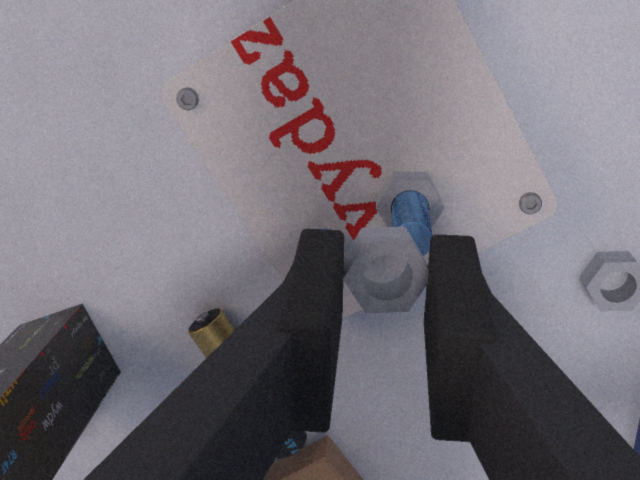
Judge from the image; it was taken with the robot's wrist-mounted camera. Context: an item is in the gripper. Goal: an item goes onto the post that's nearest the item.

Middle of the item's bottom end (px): (382, 261)
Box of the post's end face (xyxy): [392, 222, 432, 259]
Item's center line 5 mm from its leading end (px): (386, 273)
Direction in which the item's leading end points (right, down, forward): [-0.04, -0.38, 0.92]
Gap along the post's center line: 14.9 mm
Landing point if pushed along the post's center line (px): (383, 230)
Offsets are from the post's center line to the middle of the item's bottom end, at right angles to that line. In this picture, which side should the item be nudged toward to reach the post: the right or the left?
It should be nudged toward the right.
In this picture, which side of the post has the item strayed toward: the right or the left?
It has strayed toward the left.
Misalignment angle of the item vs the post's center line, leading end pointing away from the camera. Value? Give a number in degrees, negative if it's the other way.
-0.8
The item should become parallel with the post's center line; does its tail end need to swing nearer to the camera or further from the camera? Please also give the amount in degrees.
Nearer, 0.8 deg
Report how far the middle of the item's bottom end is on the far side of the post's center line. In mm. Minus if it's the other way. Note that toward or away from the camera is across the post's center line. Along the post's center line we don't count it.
-2.5
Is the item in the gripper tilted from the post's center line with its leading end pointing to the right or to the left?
Left
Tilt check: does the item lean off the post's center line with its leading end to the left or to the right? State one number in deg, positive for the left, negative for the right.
7.4
